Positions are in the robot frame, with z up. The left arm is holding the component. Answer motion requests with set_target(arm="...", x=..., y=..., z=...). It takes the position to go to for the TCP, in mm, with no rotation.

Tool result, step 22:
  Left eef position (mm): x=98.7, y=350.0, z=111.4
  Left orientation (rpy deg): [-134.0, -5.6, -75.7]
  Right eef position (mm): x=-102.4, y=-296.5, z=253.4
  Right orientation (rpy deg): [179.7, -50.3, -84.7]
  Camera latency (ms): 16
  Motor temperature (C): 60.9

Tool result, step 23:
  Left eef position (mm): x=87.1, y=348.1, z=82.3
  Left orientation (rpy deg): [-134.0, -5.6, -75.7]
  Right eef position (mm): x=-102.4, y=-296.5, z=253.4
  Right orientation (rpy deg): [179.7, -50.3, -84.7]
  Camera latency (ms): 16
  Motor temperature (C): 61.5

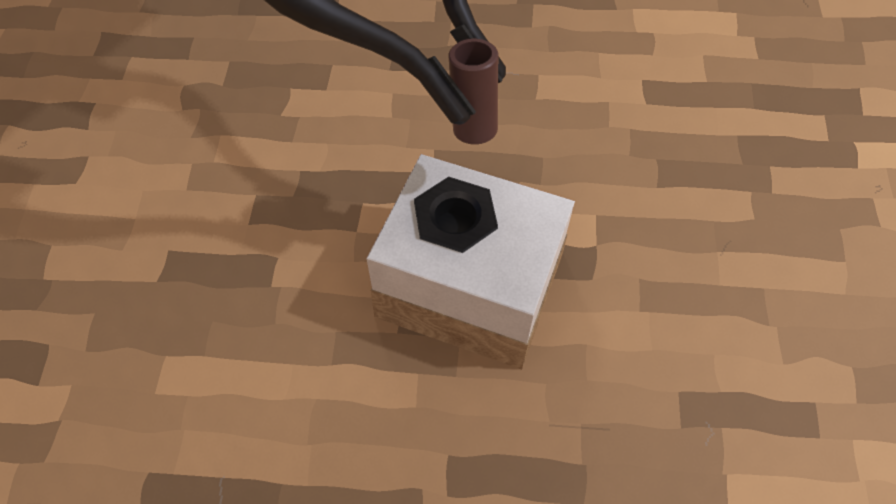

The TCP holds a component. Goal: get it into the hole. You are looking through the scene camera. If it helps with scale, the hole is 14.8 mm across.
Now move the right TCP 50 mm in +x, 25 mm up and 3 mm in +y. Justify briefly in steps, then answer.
Now at x=-102.4, y=-296.5, z=253.4
Move by x=50.0, y=3.0, z=25.0
x: -102.4 + 50.0 = -52.4
y: -296.5 + 3.0 = -293.5
z: 253.4 + 25.0 = 278.4
Answer: set_target(arm="right", x=-52.4, y=-293.5, z=278.4)
